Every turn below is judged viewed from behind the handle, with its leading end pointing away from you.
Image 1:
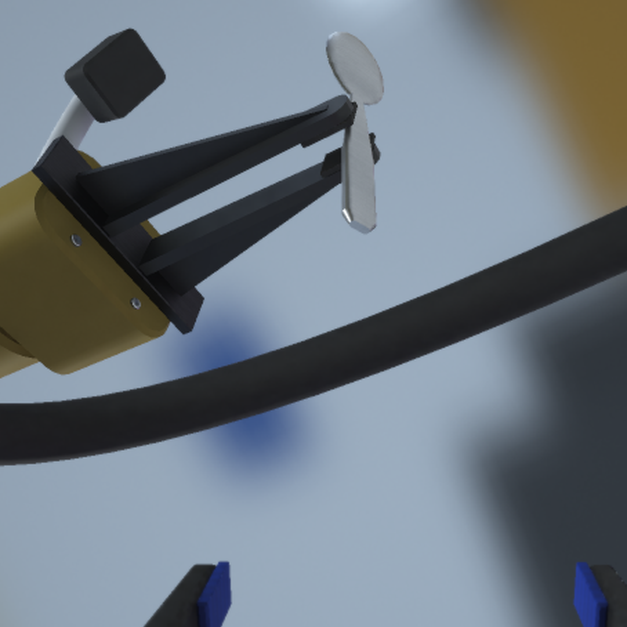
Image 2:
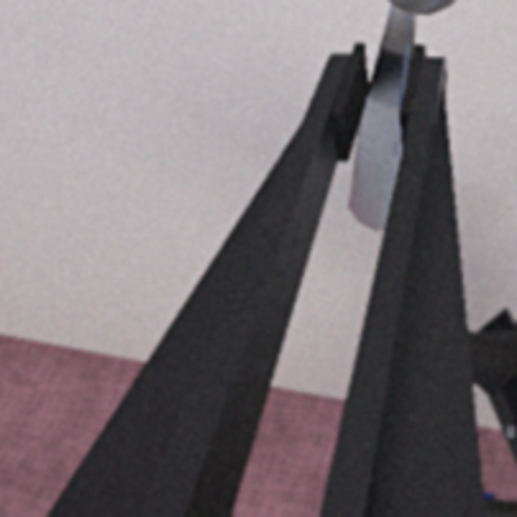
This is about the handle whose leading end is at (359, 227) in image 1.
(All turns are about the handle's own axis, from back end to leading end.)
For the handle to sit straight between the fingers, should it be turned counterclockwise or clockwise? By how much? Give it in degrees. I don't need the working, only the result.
23.5° counterclockwise
